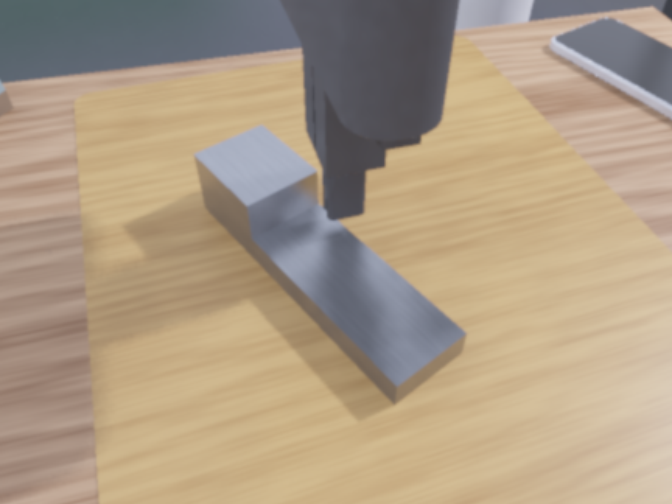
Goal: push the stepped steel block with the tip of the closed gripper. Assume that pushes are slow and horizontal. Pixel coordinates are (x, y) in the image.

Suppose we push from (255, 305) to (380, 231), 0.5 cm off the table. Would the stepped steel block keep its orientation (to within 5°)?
No.
